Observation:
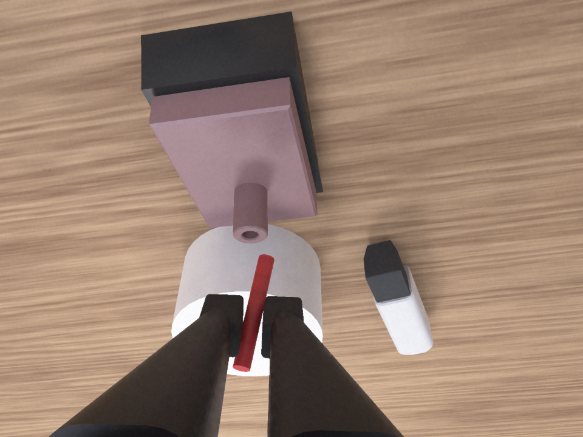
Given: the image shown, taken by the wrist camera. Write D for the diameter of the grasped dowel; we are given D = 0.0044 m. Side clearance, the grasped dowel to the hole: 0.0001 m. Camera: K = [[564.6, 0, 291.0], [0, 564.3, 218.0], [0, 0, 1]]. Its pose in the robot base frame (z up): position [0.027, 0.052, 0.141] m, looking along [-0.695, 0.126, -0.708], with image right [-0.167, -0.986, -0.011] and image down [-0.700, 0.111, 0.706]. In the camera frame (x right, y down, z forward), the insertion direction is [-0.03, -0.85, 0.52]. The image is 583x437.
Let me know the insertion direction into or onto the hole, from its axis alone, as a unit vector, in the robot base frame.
[0.24, 0.00, -0.97]
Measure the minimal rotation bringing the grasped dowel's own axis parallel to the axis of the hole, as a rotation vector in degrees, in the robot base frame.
[11, -3, 3]
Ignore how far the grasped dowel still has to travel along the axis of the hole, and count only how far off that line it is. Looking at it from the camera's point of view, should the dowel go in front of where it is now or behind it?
behind
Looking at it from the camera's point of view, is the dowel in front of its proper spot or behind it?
front
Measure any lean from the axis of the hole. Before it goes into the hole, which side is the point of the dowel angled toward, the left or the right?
It's angled toward the right.
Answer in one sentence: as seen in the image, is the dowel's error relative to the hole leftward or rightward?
Its error is rightward.
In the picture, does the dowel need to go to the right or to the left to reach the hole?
It needs to go to the left.
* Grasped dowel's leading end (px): (266,258)
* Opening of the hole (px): (250,235)
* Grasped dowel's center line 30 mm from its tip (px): (242,365)
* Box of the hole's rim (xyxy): [242, 231, 258, 239]
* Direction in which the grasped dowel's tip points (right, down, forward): [0.17, -0.83, 0.53]
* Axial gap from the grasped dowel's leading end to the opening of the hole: 9 mm
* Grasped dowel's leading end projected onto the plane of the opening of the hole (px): (266,229)
